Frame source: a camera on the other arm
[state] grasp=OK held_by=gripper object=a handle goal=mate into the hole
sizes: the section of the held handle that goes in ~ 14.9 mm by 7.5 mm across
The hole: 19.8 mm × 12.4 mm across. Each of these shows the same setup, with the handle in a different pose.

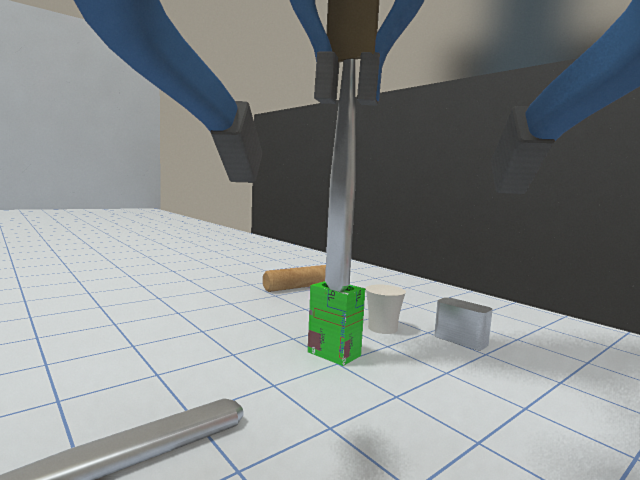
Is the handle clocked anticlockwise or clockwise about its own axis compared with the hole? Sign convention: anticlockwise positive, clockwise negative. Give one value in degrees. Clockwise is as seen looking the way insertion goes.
-1
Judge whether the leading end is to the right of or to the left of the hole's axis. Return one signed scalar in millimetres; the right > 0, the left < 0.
-0.5
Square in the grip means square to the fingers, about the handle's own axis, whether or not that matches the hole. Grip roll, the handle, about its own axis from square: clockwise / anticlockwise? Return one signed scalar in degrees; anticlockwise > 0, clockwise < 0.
-26
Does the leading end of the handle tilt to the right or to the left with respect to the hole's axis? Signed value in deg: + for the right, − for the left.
0
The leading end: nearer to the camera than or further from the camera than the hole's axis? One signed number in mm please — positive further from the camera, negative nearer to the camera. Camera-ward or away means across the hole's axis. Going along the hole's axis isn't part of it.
-7.2
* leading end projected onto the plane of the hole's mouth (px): x=336, y=290
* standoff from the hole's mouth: 0.1 mm

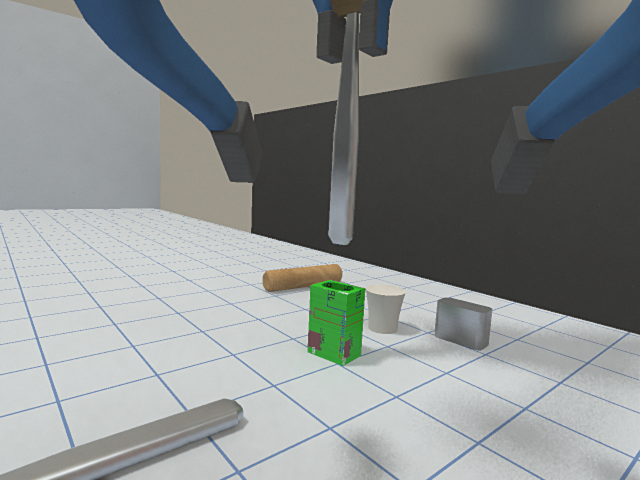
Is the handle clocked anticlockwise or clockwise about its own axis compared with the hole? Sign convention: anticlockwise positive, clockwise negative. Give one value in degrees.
0
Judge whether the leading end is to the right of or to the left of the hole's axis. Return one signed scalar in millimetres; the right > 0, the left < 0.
0.0
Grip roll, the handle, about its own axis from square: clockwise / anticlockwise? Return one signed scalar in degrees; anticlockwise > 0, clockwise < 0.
0
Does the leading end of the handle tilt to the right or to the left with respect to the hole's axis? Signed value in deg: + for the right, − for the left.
0
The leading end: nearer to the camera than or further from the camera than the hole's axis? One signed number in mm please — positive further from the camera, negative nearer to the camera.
0.0
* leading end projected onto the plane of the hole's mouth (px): x=337, y=286
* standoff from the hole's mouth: 24.6 mm

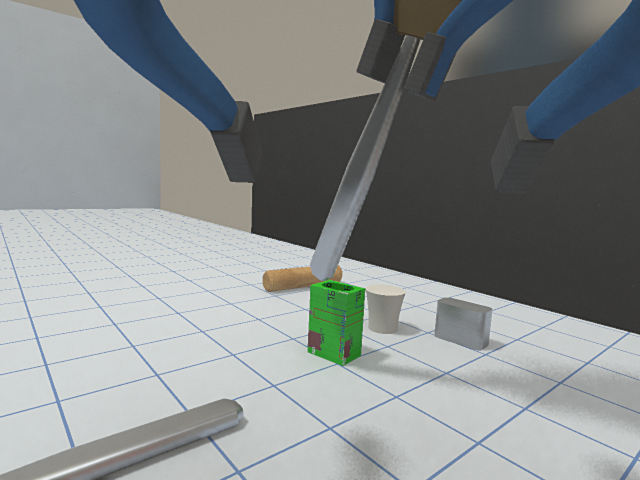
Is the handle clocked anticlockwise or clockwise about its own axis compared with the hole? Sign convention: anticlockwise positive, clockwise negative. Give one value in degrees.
-3
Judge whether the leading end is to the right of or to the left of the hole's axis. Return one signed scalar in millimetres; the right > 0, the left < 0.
-10.5
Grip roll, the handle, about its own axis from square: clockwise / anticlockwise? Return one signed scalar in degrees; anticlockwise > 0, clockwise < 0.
0
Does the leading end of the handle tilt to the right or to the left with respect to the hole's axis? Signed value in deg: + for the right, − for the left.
-17
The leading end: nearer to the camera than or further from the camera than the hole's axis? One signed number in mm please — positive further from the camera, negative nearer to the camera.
-15.6
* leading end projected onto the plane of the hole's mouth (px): x=318, y=293
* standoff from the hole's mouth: 9.1 mm

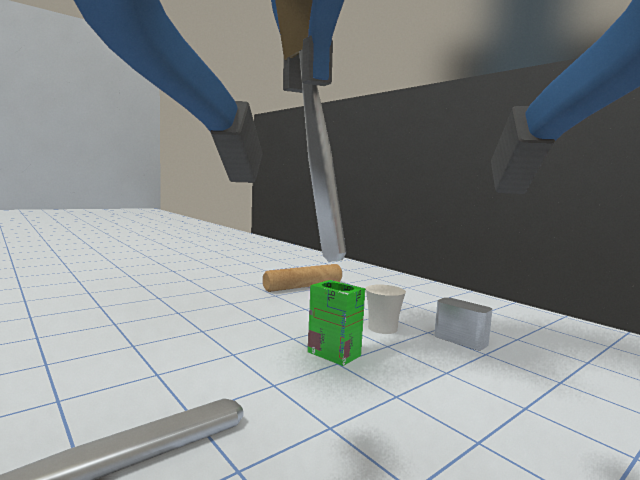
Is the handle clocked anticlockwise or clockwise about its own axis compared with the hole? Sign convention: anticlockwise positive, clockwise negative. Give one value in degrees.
-1
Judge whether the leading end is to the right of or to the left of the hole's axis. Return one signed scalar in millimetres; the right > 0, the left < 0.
-2.2
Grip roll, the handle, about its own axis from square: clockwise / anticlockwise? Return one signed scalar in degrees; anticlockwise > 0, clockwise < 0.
24
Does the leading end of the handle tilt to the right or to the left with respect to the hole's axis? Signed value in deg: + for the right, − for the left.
11
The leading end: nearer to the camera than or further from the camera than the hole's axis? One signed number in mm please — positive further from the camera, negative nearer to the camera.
-0.6
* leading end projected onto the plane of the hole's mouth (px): x=334, y=286
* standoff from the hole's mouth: 14.7 mm

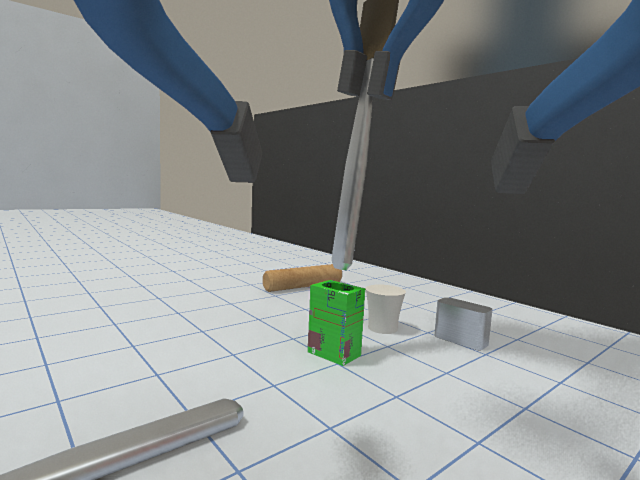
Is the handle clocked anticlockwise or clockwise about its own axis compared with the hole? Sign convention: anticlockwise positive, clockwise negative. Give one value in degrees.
-19
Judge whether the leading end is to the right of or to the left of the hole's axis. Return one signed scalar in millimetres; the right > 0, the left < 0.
1.0
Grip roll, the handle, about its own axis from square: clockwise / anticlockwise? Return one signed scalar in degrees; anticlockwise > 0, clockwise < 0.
-21
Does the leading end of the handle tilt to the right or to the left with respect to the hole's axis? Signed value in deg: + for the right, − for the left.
-5
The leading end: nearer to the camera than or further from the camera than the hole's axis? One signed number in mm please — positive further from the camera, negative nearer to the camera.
1.0
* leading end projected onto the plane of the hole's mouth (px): x=339, y=286
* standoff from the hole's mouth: 9.9 mm

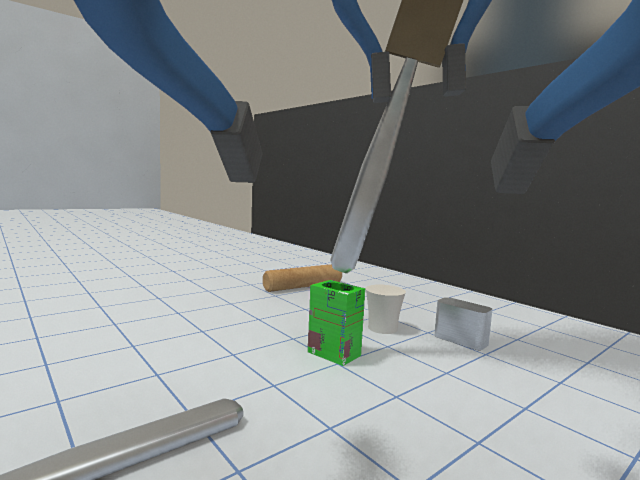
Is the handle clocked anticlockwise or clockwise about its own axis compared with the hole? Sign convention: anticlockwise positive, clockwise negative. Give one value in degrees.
28
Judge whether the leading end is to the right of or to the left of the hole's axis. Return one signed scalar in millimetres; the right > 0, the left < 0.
0.8
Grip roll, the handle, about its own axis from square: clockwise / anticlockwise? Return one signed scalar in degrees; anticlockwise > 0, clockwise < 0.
-4
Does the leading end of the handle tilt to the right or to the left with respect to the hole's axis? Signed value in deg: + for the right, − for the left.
-15
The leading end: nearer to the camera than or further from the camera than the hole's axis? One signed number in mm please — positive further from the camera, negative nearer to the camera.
3.4
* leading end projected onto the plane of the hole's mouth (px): x=339, y=285
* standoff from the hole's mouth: 8.5 mm

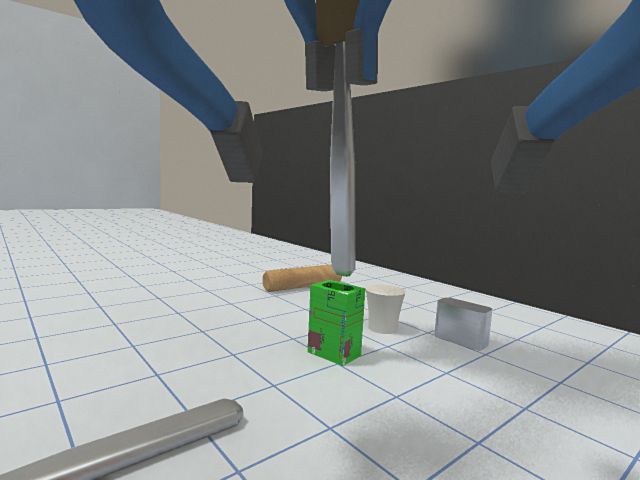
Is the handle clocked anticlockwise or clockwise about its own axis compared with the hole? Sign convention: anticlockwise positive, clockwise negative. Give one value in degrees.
-2
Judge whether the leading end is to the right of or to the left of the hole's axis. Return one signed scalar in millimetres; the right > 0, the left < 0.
2.7
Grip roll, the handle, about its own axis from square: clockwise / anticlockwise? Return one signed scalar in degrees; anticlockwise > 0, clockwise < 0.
5
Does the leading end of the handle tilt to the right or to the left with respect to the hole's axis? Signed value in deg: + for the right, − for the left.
4
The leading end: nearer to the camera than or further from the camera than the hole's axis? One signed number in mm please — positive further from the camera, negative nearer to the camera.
-1.8
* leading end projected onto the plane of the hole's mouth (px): x=342, y=287
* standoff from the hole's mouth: 7.5 mm
